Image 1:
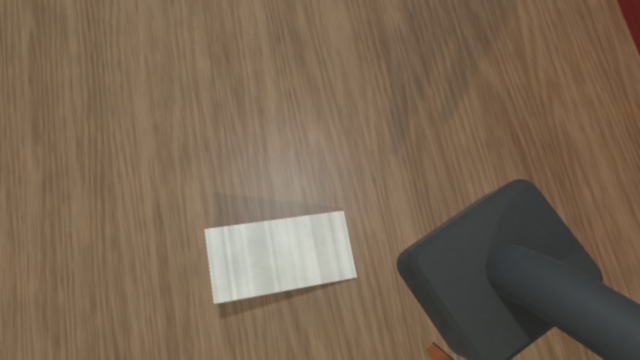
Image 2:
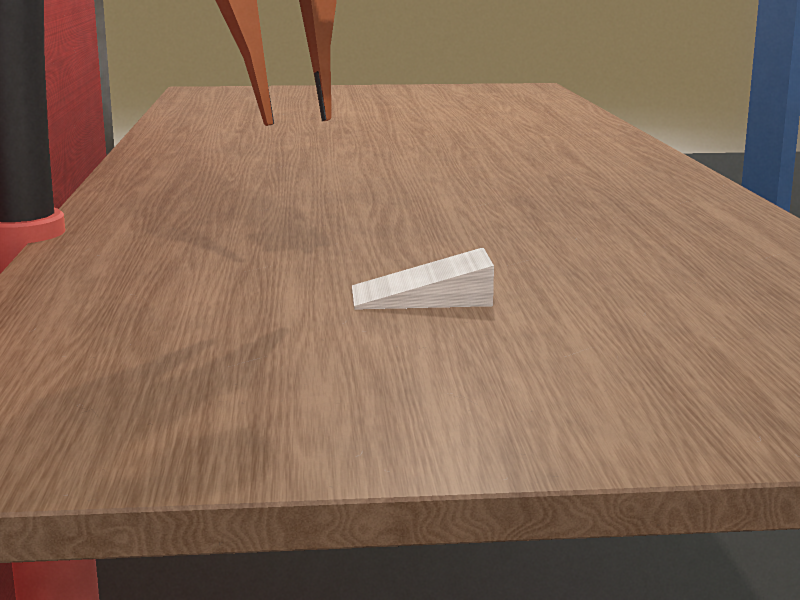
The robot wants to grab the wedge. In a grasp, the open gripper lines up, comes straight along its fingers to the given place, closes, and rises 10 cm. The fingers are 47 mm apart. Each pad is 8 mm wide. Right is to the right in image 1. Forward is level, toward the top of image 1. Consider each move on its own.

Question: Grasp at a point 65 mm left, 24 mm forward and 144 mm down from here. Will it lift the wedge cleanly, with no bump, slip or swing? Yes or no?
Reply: No

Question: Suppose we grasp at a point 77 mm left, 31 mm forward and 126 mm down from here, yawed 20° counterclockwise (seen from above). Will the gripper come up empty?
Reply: Yes

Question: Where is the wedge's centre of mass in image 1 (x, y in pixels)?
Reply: (264, 258)
